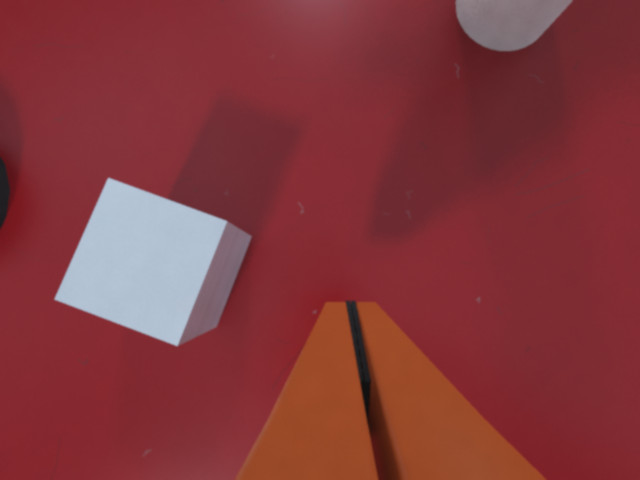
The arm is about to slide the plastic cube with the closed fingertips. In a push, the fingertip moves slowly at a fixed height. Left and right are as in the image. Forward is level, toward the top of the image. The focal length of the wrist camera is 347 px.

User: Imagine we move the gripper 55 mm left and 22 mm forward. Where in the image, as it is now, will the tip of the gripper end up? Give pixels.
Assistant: (178, 254)

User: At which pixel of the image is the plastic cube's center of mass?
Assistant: (169, 262)

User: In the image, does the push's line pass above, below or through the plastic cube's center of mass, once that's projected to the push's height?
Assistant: Above it

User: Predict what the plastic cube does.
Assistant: It slides, and turns counterclockwise by about 15° (seen from above).

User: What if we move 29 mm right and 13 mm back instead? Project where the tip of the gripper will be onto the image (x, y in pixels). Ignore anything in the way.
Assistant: (443, 363)

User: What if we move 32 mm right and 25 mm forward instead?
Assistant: (446, 243)
